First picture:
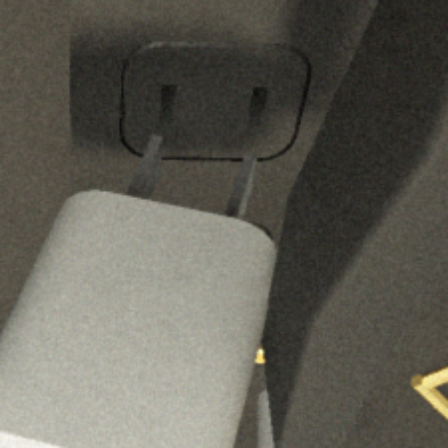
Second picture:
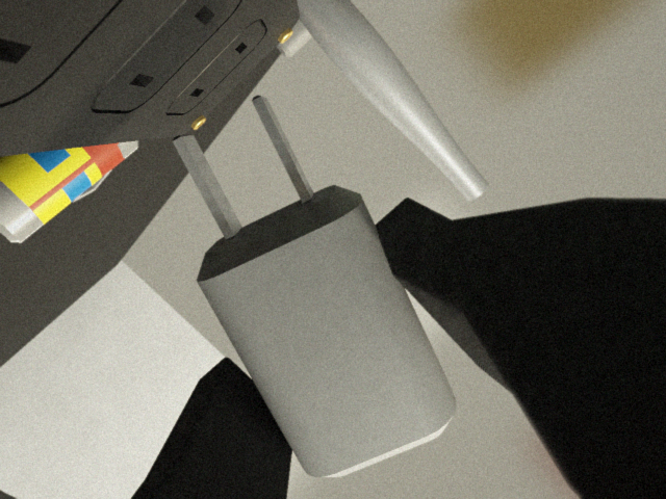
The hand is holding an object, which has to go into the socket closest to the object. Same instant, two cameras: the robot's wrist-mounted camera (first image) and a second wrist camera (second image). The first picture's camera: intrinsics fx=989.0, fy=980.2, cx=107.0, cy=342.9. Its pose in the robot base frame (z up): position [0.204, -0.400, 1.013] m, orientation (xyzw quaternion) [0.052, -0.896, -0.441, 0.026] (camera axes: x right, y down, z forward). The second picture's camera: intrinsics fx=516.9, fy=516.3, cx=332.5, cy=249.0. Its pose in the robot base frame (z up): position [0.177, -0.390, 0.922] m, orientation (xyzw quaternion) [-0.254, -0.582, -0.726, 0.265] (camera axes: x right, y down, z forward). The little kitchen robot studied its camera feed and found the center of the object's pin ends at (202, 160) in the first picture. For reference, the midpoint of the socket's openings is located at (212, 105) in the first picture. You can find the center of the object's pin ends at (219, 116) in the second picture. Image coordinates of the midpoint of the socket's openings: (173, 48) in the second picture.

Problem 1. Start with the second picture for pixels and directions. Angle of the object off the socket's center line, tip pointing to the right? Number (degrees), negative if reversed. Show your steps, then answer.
Tip at (219, 116)
50 mm back along its center line: (363, 395)
If it were straight, that would be at (438, 347)
The difference has a component of 87.7 px to the left
At about 6.02 px/mm, that's 87.7 / 6.02 = 14.6 mm
Its tail end leans asin(14.6 / 50) = 17° that way, so its tip points to the right
Answer: 17

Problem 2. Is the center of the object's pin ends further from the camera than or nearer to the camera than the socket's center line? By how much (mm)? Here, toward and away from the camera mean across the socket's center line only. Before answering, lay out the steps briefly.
The second picture: tip at (219, 116), socket at (173, 48)
The first picture: tip at (202, 160), socket at (212, 105)
Let g be the gap along the axis, d the offset away from the second picture's camera, and s the offset to the right in the second picture
s ≈ -1.8 mm
In the second picture it looks 10.6 mm out along the axis: 0.97 g + 0.26 d = 10.6
In the first picture it looks 7.1 mm out along the axis: 0.63 g + 0.74 d + 0.24 s = 7.1
Solving: g = 10.6 mm, d = 1.1 mm
Answer: 1.1 mm further

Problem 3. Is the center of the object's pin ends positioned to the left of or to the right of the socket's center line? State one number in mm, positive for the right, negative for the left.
-1.8
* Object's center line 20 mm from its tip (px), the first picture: (164, 262)
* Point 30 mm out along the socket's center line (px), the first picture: (228, 261)
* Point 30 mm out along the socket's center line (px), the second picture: (319, 204)
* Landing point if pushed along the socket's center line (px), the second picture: (165, 59)
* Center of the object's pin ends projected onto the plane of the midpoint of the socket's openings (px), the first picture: (198, 109)

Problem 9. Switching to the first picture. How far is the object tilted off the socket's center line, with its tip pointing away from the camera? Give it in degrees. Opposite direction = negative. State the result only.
4

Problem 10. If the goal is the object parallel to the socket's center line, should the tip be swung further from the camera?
No
